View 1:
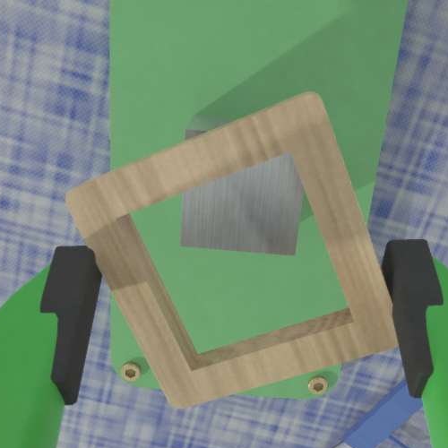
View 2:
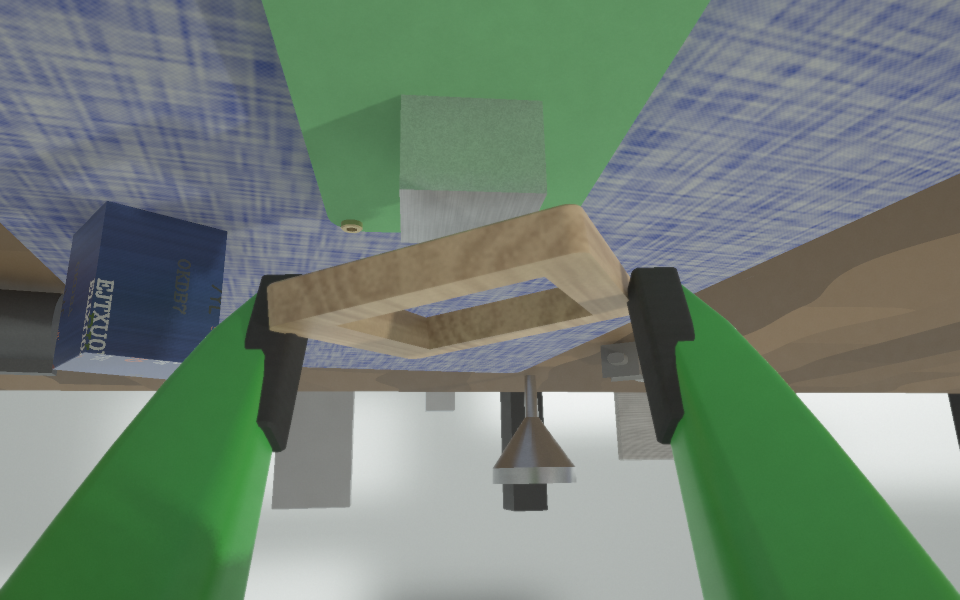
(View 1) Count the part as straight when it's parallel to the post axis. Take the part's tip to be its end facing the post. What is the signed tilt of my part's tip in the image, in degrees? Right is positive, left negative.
7°
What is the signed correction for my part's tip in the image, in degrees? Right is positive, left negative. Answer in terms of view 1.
-7°
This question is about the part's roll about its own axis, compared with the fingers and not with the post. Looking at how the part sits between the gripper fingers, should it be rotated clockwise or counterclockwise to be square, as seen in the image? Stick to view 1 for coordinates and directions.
Clockwise
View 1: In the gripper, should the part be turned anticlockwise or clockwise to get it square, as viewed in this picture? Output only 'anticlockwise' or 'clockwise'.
clockwise
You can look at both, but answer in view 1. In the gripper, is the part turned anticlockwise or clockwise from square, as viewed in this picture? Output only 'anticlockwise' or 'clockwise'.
anticlockwise
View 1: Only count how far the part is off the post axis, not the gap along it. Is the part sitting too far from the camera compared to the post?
Yes
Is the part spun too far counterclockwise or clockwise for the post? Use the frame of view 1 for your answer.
Counterclockwise
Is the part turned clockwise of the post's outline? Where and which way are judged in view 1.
No.
